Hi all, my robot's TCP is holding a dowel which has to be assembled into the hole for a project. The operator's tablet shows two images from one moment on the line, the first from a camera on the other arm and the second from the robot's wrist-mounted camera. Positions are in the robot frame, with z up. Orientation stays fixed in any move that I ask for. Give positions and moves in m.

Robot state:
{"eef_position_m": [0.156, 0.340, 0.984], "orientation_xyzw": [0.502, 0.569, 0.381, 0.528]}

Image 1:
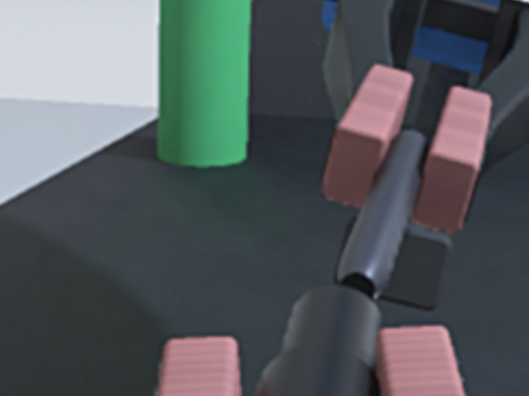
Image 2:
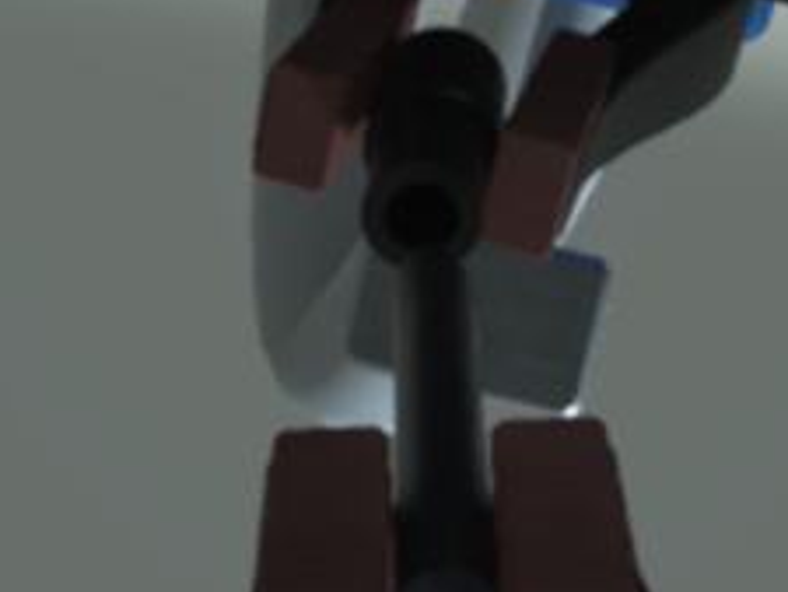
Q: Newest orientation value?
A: [0.502, 0.569, 0.381, 0.528]

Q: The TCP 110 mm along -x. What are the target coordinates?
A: [0.046, 0.340, 0.984]
